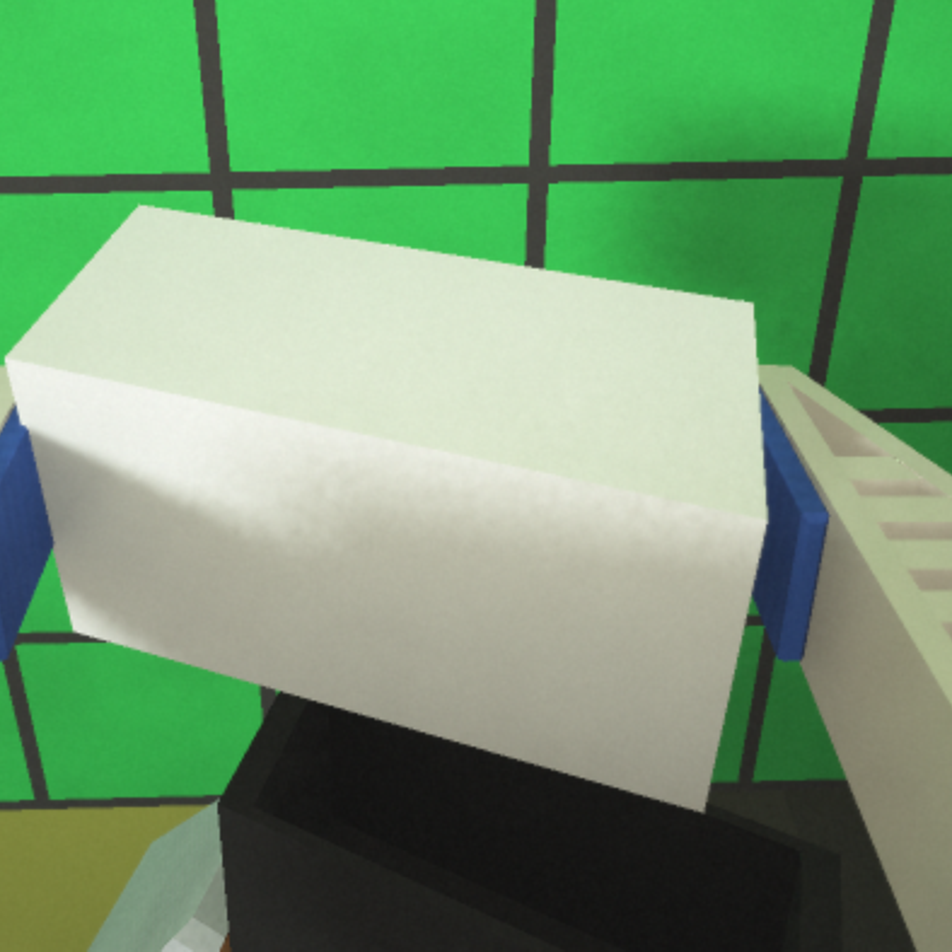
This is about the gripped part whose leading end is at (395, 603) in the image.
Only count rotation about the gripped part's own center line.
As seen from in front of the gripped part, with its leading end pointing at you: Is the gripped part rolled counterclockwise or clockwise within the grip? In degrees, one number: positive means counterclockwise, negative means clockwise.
15.9
